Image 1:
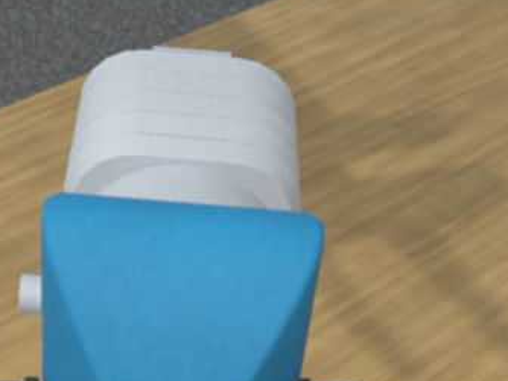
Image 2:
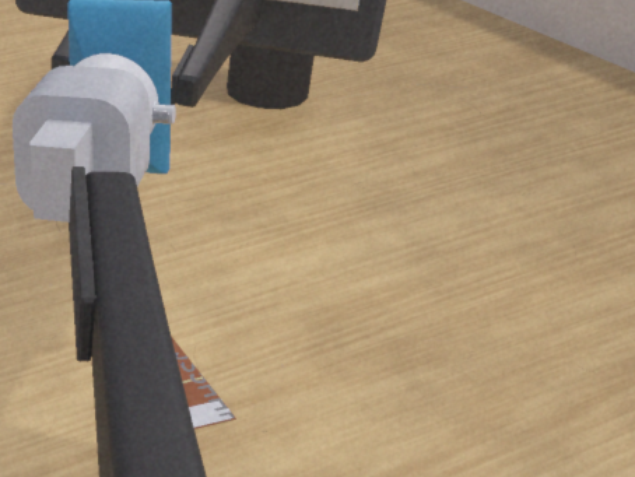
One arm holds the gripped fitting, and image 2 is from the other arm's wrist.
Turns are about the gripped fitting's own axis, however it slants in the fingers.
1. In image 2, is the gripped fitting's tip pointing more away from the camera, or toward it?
toward

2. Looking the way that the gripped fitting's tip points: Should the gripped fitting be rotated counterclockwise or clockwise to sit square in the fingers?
counterclockwise
